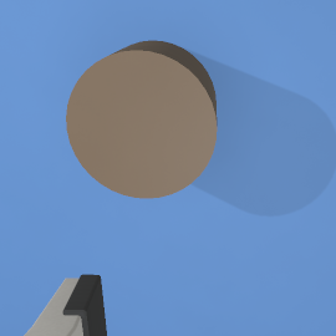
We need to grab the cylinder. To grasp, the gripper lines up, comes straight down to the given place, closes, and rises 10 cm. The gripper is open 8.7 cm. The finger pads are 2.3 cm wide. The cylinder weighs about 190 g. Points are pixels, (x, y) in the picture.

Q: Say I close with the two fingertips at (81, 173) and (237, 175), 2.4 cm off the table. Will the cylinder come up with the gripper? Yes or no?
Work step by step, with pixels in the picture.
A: Way in: clear.
The fingers overlap it by 3.4 cm from their tips.
They meet a corner or a slope.
That's too steep for friction to hold.
Answer: No
